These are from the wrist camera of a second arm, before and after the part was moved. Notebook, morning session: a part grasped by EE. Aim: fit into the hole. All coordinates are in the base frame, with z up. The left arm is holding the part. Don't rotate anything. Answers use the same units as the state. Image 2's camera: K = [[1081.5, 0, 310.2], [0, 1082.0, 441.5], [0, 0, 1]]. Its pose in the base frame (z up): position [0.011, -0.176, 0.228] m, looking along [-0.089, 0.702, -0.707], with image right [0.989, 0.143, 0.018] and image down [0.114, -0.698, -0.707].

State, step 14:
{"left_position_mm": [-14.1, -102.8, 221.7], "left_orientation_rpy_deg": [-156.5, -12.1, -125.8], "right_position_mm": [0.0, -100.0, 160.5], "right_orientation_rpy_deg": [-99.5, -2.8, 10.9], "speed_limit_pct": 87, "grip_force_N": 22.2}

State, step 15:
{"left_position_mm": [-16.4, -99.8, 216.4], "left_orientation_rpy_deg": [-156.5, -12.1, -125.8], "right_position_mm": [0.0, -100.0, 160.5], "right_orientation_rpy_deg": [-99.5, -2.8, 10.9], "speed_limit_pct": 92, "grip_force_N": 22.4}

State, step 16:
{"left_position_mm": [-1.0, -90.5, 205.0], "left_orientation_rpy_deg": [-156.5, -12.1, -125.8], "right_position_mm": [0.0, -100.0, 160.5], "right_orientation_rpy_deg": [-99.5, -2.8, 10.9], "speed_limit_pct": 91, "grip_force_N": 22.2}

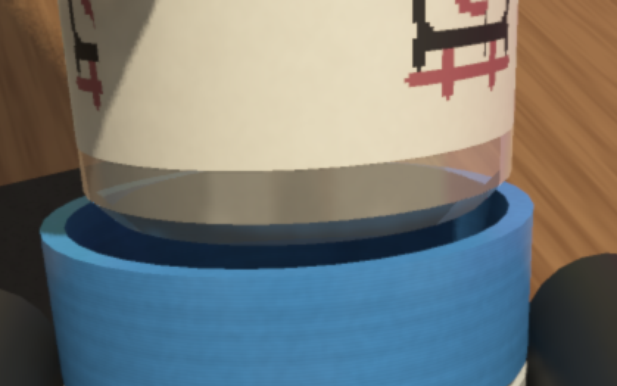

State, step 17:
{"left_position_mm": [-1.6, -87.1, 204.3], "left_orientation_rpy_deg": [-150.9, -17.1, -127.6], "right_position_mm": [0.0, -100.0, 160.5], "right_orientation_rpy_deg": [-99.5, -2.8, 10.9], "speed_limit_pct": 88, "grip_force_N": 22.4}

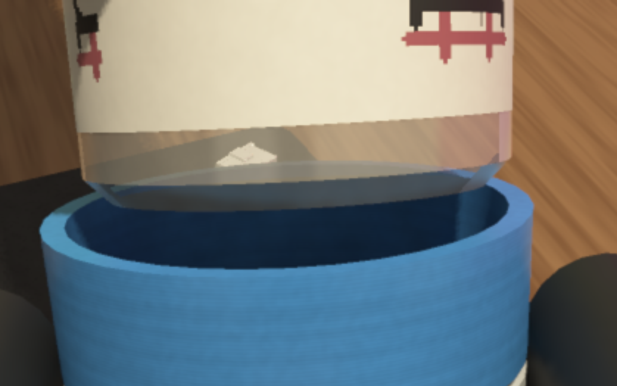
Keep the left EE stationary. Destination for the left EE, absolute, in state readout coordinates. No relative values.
[-1.6, -87.1, 204.3]
